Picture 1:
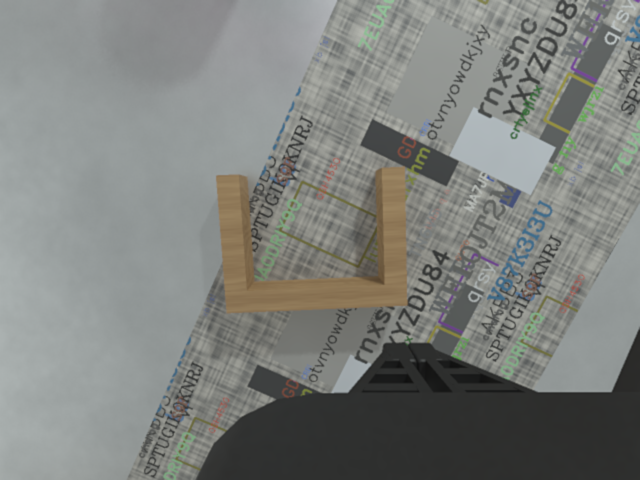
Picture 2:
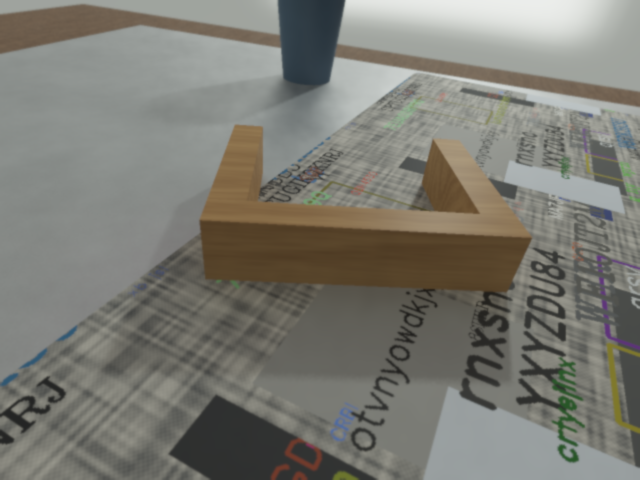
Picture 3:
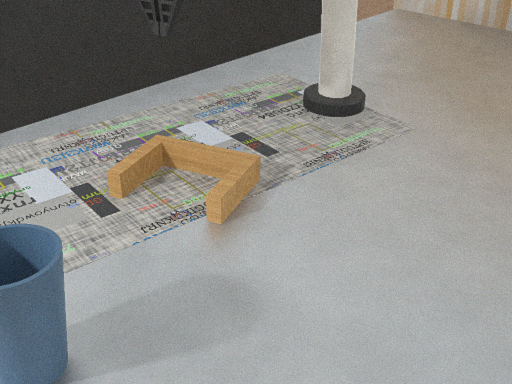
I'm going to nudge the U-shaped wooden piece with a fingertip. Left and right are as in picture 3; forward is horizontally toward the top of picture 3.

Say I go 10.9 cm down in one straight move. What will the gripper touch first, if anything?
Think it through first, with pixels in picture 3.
Path of the gripper's tip: [162, 34] to [168, 131]
Height above the table: 15.8 cm to 4.9 cm
Nothing is in the way.
Answer: Nothing
